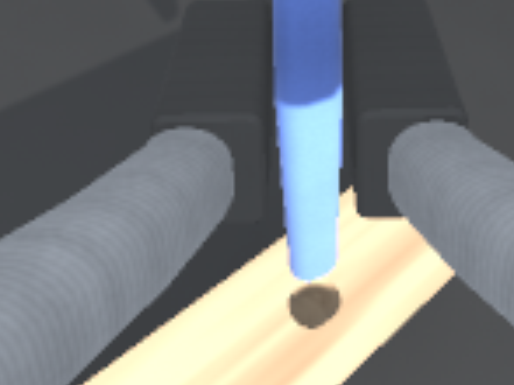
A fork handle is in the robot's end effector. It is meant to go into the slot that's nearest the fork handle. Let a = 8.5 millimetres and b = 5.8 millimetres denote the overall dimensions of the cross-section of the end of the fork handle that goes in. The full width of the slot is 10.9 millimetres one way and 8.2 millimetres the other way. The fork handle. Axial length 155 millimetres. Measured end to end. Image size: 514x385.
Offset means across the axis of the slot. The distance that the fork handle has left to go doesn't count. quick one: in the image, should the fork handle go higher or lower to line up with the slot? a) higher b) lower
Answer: b
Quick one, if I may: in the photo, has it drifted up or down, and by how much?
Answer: Up, 2.7 mm
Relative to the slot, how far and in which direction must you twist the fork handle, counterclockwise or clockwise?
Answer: Twist it 22° counterclockwise.
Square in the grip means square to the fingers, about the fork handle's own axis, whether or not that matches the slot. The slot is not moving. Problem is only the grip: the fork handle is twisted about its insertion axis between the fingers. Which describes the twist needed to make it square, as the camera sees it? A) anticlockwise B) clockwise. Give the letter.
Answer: B
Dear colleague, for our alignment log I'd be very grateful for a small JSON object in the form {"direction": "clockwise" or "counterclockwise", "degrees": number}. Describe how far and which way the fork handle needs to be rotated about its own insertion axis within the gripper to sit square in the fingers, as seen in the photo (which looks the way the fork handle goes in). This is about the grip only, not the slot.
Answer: {"direction": "clockwise", "degrees": 19}
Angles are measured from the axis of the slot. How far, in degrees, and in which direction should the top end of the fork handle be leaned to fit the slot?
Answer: 18° to the right
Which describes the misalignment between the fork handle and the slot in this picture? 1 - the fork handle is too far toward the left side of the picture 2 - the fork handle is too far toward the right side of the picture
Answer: 1
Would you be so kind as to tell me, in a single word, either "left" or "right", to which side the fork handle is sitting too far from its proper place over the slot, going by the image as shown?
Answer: left
